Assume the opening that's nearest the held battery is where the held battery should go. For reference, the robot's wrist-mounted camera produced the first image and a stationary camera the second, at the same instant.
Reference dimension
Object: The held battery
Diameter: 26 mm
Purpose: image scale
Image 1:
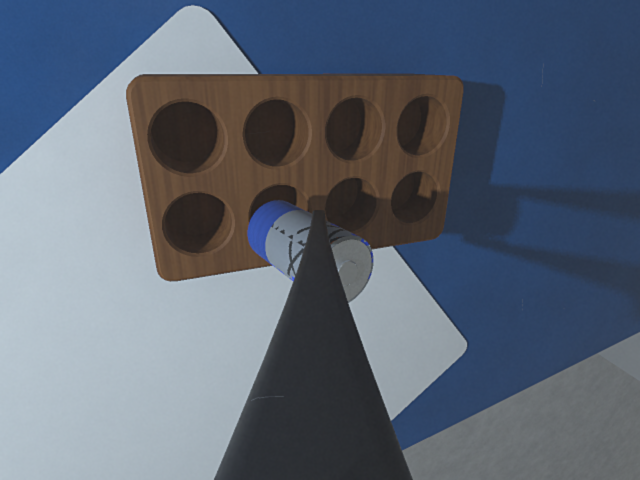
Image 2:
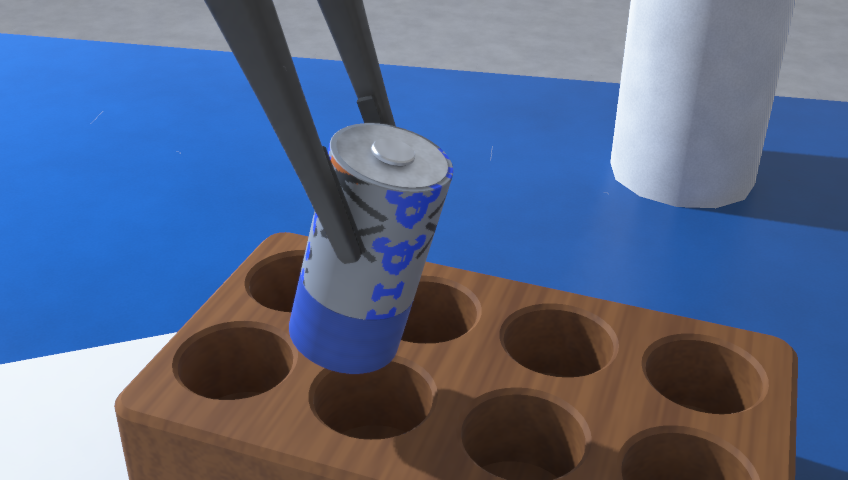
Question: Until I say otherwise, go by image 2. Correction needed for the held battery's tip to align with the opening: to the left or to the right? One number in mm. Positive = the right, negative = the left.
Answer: 6.7
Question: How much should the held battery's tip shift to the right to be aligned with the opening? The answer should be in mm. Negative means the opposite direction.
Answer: 6.7
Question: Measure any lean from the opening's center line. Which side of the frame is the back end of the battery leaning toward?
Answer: Right
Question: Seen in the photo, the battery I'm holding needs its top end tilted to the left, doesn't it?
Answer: Yes
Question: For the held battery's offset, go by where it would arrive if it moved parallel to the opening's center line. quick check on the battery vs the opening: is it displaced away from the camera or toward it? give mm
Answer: away from the camera, 2.7 mm
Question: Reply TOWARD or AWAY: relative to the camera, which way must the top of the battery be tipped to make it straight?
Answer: AWAY
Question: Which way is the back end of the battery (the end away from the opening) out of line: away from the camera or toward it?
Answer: Toward it
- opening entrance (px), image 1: (281, 214)
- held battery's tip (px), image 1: (274, 229)
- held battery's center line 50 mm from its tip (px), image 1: (345, 272)
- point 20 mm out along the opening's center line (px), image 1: (293, 230)
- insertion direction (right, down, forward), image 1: [-0.36, -0.38, 0.85]
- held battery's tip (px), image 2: (343, 335)
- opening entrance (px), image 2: (373, 393)
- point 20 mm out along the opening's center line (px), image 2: (372, 327)
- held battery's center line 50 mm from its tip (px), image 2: (392, 154)
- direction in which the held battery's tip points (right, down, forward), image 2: [-0.25, 0.79, 0.56]
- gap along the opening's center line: 15.8 mm
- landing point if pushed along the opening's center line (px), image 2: (345, 387)
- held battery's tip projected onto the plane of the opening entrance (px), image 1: (266, 217)
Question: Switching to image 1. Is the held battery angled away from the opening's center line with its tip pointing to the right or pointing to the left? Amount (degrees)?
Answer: left, 13.1 degrees
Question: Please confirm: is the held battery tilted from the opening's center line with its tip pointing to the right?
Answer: no
